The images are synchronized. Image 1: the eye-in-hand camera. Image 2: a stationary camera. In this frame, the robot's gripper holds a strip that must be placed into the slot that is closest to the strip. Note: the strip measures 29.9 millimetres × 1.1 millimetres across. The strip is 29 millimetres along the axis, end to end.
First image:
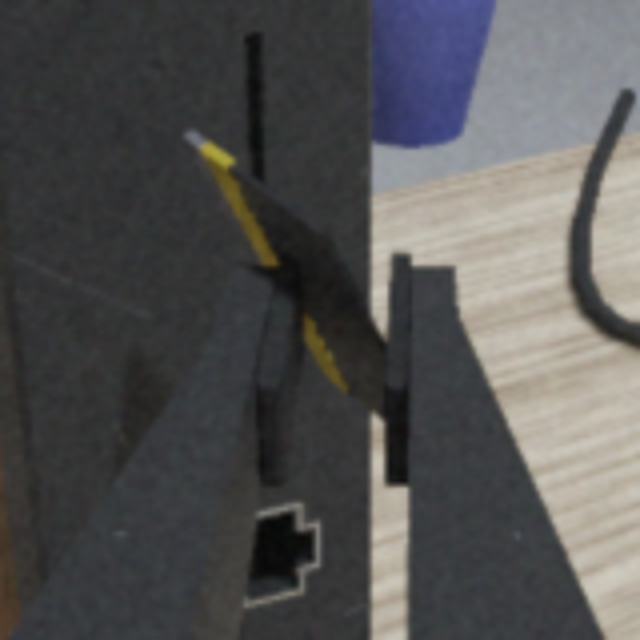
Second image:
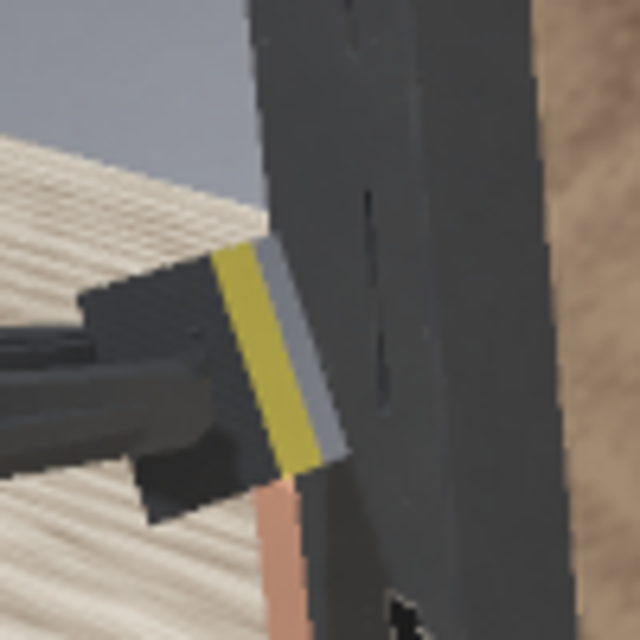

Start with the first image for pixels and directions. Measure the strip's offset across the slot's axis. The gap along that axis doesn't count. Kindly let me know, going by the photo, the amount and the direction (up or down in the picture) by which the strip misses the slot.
Down, 4 mm
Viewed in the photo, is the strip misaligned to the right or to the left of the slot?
Left
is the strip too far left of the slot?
yes
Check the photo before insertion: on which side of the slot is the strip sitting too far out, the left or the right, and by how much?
The left, 4 mm
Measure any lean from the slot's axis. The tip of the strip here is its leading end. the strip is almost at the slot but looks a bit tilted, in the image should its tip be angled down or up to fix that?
its tip should be angled up.
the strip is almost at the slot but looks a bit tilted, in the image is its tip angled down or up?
its tip is angled down.
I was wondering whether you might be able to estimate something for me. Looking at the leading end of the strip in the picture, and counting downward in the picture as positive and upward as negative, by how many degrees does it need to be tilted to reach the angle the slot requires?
-2°
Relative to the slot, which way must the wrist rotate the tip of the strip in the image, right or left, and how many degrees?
Right, 6 degrees
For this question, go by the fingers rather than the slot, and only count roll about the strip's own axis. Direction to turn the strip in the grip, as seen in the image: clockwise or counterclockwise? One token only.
clockwise
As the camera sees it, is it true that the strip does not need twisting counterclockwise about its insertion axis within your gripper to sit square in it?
Yes
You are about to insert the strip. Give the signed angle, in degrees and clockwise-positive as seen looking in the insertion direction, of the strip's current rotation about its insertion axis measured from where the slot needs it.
-25°
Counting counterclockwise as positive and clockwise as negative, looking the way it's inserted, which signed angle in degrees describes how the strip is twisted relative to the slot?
25°
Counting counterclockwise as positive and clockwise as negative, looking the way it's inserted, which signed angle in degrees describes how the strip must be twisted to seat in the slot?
-25°
